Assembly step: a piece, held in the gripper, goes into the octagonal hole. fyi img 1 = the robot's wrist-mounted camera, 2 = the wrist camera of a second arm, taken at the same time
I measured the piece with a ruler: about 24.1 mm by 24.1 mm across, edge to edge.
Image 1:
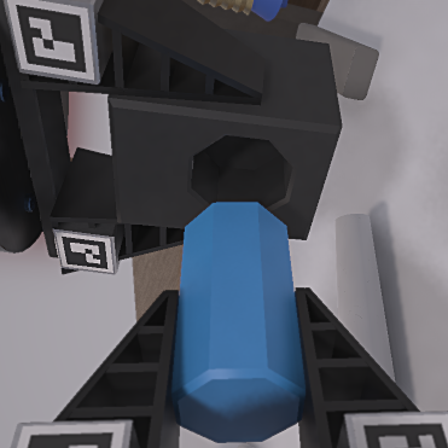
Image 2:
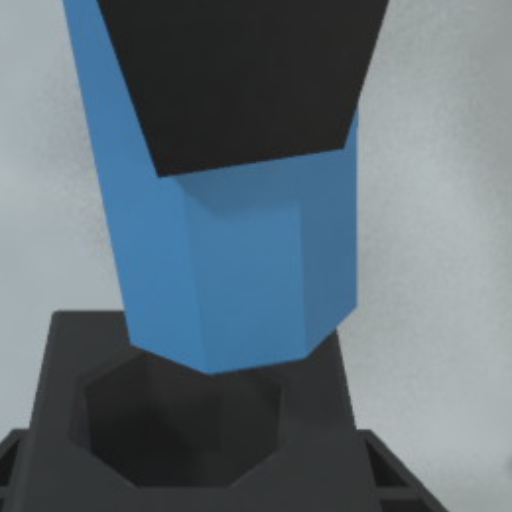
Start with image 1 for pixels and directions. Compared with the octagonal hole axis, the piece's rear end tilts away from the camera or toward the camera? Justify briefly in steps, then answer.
Tip at [236, 239]
30 mm back along its center line: [237, 333]
If it were straight, that would be at [233, 343]
The difference has a component of 9.0 px toward the camera
At about 2.58 px/mm, that's 9.0 / 2.58 = 3.5 mm
Its rear end leans asin(3.5 / 30) = 7° that way, so its tip points away from the camera
=> toward
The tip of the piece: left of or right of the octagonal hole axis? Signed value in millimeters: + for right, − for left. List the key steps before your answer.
Tip at [236, 239], octagonal hole at [241, 180]
Gap along the axis ≈ 14.6 mm
Pushed straight in, it lands at [237, 198]
Its miss has a component of 3.7 px left
Scale that way ≈ 3.9 px/mm
Offset = 3.7 / 3.9 = 0.9 mm
=> -0.9
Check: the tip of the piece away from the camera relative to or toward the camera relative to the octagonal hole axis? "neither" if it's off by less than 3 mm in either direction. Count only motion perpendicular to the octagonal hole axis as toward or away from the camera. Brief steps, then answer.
Image 1: tip at [236, 239], octagonal hole at [241, 180]
Image 2: tip at [238, 308], octagonal hole at [183, 407]
Let g be the gap along the axis, d the offset away from image 1's camera, and s the offset to the right in image 1
s ≈ -0.9 mm
In image 1 it looks 14.2 mm out along the axis: 0.66 g + 0.75 d = 14.2
In image 2 it looks 6.1 mm across the axis (right is positive): 1.0 d - 0.09 s = 6.1
Solving: g = 14.7 mm, d = 6.0 mm
=> away
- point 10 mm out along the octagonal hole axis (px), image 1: [240, 208]
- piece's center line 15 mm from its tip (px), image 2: [225, 182]
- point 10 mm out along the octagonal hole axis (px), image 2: [182, 340]
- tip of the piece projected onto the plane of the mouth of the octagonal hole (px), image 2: [233, 409]
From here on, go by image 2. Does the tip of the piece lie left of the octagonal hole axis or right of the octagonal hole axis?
right
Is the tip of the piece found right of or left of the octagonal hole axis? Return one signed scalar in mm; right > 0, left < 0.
6.1
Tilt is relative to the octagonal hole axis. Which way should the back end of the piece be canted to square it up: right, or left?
It should be canted right.
